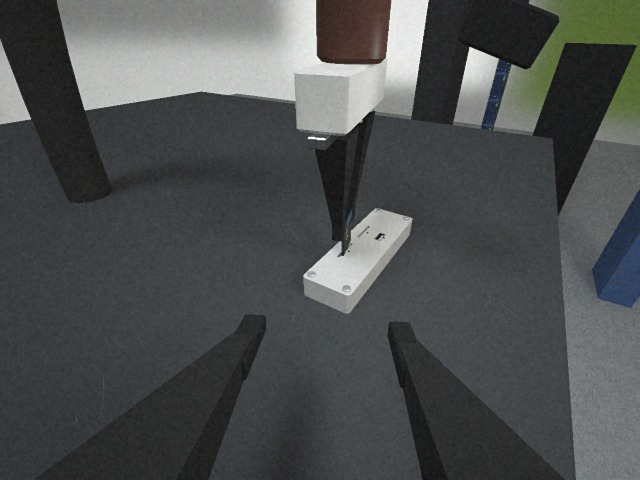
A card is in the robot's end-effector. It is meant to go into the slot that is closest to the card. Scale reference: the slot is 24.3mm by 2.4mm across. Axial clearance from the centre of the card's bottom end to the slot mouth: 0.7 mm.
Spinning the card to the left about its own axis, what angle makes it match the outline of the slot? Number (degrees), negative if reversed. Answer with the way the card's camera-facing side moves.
+14
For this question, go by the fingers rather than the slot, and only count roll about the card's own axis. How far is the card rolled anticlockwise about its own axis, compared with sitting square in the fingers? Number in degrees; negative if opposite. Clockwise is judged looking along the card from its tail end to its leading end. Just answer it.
0
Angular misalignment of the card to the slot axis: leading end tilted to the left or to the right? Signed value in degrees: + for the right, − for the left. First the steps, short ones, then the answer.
Leading end at x=346, y=247
30 mm back along its center line: x=347, y=218
If it were straight, that would be at x=347, y=217
The difference has a component of 0.6 px to the left
At about 1.22 px/mm, that's 0.6 / 1.22 = 0.5 mm
Its tail end leans asin(0.5 / 30) = 1° that way, so its leading end points to the right
Answer: +1
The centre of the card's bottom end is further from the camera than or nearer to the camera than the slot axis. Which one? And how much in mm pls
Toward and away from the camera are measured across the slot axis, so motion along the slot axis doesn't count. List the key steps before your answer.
Leading end at x=346, y=247, slot at x=344, y=250
Gap along the axis ≈ 0.7 mm
Pushed straight in, it lands at x=346, y=248
Its miss has a component of 1.5 px further from the camera
Scale that way ≈ 0.65 px/mm
Offset = 1.5 / 0.65 = 2.3 mm
Answer: further, 2.3 mm
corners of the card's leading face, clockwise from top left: x=348, y=240, x=350, y=240, x=343, y=256, x=341, y=255
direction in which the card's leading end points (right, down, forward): [0.00, 0.81, 0.58]
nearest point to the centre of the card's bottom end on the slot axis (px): x=344, y=249
